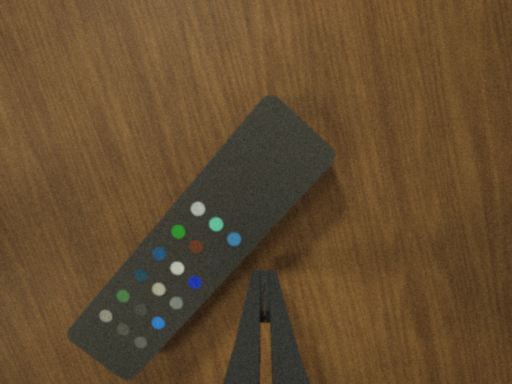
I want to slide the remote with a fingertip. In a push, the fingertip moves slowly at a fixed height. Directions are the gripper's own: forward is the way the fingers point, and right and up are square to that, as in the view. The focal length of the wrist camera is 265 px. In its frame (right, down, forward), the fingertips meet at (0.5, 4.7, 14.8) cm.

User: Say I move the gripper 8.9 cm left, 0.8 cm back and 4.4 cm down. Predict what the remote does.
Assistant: It slides, and turns clockwise by about 10° (seen from above).

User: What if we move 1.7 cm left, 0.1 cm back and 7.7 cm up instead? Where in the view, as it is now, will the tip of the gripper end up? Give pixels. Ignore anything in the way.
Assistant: (224, 137)
